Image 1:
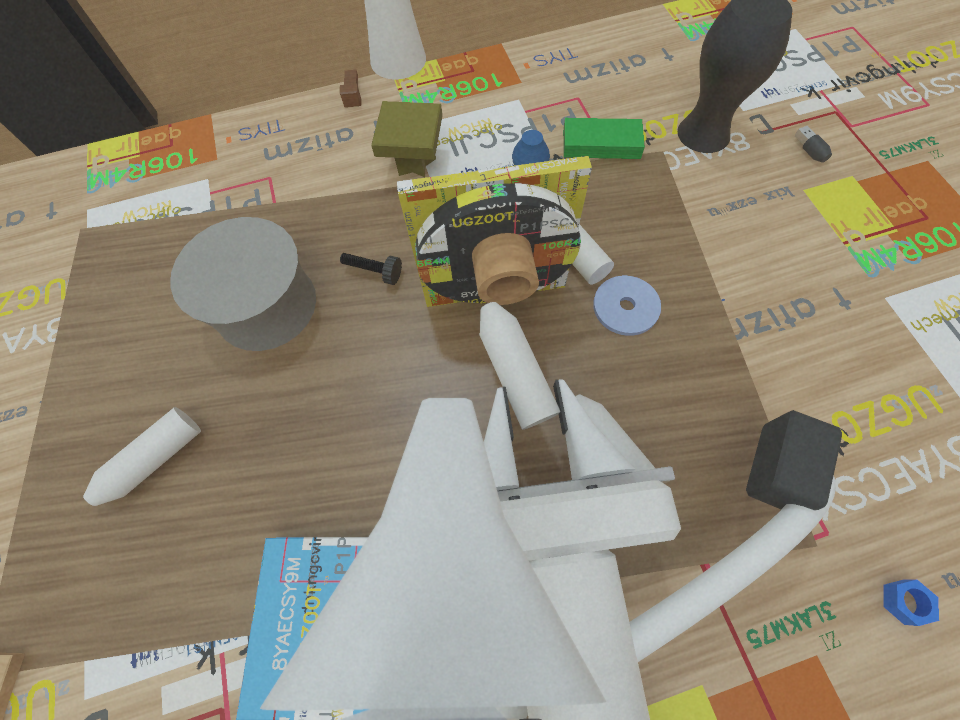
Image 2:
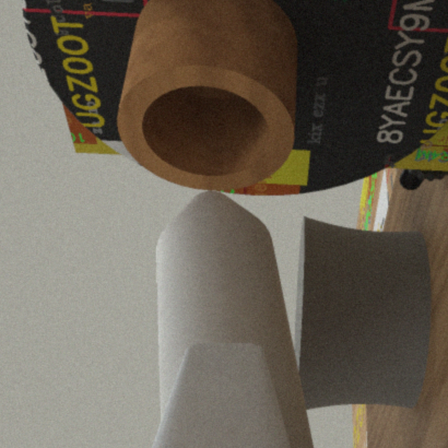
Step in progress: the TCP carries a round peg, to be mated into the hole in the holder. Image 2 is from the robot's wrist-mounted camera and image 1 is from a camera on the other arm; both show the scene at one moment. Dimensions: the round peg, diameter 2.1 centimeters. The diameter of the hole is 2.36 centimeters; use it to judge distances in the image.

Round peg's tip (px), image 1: (488, 306)
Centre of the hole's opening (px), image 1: (508, 288)
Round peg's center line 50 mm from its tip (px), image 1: (528, 392)
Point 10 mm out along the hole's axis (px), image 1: (511, 304)
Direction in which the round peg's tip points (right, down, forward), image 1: [-0.40, -0.89, 0.23]
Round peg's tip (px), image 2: (210, 209)
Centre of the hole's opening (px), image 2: (206, 134)
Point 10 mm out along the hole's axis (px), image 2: (201, 175)
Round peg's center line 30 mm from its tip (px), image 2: (222, 320)
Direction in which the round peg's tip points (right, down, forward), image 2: [-0.13, -0.67, 0.73]
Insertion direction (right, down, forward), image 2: [0.04, -0.84, 0.54]
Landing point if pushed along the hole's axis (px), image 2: (213, 176)
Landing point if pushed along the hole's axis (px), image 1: (486, 292)
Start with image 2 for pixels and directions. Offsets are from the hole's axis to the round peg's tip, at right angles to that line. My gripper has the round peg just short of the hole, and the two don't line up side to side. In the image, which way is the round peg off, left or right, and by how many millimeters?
Right, 2.4 mm
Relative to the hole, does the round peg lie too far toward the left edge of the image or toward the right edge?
It lies too far toward the right edge.
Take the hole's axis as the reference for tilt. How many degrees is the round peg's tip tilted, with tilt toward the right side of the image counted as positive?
-7°
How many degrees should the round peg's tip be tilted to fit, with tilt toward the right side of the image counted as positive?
7°
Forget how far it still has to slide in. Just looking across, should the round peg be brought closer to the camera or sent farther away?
closer
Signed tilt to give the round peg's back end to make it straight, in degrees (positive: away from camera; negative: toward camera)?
+16°
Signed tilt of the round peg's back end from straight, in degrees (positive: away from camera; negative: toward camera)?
-16°
